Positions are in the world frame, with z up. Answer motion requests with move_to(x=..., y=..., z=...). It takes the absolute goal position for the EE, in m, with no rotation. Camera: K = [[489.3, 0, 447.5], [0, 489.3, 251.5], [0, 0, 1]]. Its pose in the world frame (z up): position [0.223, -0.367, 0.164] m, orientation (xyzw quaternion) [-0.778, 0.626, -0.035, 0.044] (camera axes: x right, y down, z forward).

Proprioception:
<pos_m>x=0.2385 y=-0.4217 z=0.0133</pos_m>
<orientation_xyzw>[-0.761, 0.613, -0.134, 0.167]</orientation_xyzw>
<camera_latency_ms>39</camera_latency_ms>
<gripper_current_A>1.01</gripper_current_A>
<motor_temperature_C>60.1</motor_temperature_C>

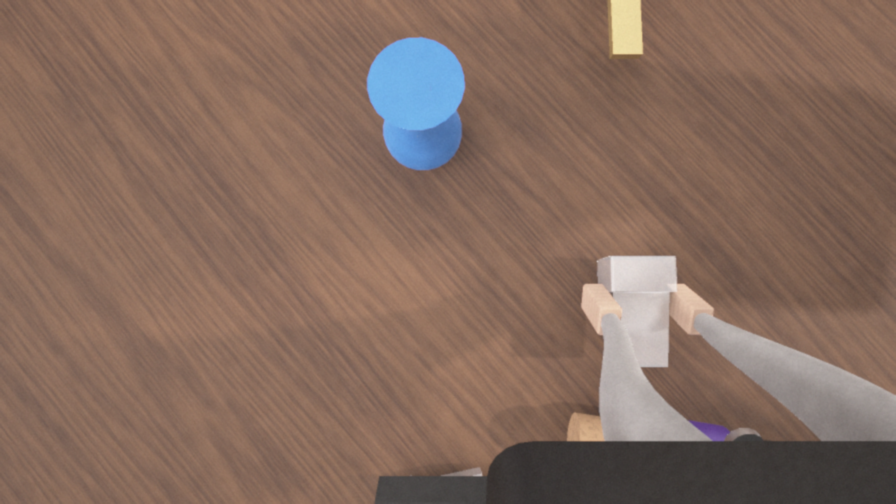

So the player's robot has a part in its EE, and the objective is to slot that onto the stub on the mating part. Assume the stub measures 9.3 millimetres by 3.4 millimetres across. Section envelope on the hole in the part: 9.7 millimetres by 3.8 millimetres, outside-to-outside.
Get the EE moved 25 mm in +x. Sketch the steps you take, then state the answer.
Now at x=0.2385 y=-0.4217 z=0.0133
Move by x=0.0250 y=0.0000 z=0.0000
x: 0.2385 + 0.0250 = 0.2635
y: -0.4217 + 0.0000 = -0.4217
z: 0.0133 + 0.0000 = 0.0133
Final answer: move_to(x=0.2635, y=-0.4217, z=0.0133)
